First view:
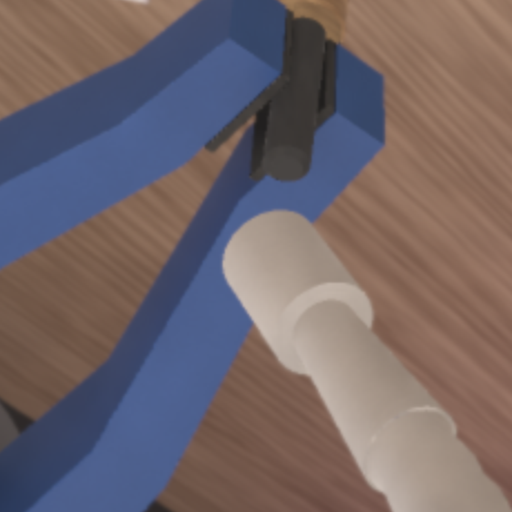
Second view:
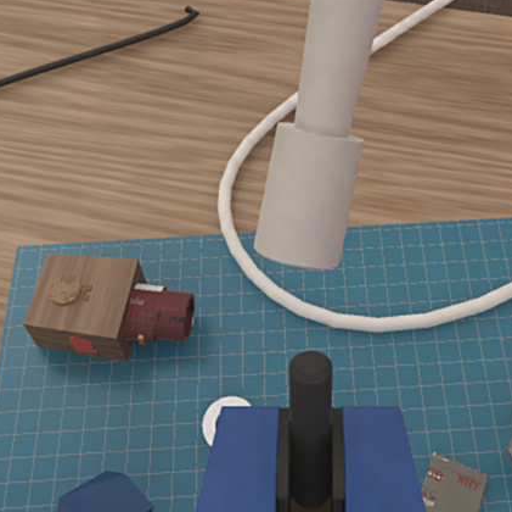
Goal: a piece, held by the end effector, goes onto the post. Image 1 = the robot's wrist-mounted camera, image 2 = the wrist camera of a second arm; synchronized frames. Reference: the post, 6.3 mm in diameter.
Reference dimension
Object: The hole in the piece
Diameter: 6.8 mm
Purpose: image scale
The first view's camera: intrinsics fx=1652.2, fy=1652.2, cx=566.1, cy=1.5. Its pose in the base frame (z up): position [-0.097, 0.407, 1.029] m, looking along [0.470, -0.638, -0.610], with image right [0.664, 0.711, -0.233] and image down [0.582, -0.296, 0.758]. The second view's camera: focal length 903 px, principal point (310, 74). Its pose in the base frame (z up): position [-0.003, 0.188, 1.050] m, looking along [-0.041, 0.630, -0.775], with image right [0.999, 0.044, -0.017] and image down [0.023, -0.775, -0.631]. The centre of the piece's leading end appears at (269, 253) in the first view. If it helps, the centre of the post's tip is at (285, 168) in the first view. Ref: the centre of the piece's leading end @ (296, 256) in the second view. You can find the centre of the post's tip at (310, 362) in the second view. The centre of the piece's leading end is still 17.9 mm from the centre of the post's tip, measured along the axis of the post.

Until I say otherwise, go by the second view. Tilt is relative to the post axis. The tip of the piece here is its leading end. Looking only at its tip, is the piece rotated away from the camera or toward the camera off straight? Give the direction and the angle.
Toward the camera, 27°
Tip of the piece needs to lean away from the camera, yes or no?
Yes
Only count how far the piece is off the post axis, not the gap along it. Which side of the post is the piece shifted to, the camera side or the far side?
The far side, 2.0 mm.
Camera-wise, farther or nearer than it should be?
Farther
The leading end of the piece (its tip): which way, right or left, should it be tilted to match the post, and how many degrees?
Right, 11°
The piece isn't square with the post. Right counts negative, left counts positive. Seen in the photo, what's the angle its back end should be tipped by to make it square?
11°
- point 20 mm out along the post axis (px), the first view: (270, 281)
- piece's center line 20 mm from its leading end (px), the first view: (333, 341)
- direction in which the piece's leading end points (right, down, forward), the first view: [-0.49, -0.37, 0.79]
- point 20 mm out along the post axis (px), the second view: (310, 254)
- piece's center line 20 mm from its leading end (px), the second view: (324, 111)
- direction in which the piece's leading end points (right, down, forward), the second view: [-0.19, 0.98, 0.04]
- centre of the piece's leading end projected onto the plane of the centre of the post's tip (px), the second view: (297, 351)
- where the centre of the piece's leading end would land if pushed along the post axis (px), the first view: (283, 152)
